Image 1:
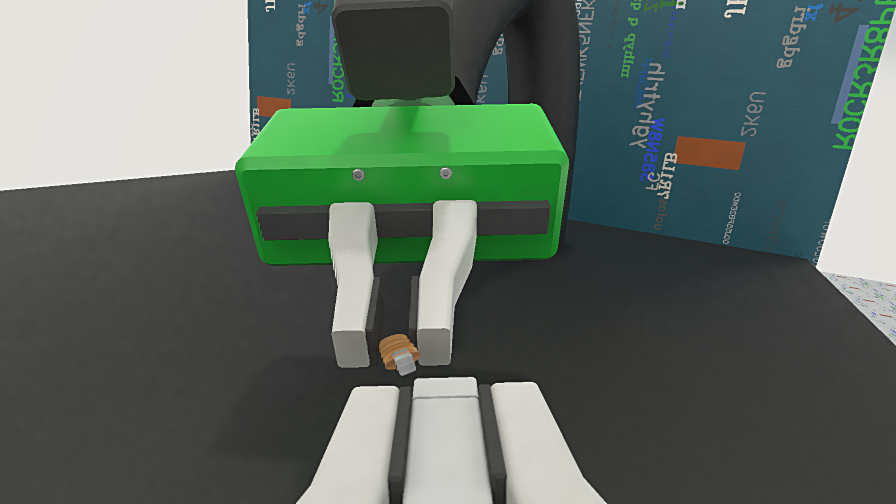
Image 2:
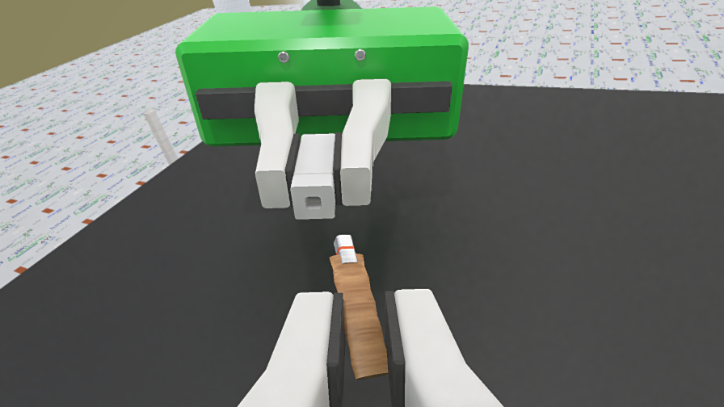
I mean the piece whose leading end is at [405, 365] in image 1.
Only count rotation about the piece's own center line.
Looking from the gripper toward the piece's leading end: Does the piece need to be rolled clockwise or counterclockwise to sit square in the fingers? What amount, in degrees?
17.1 degrees counterclockwise
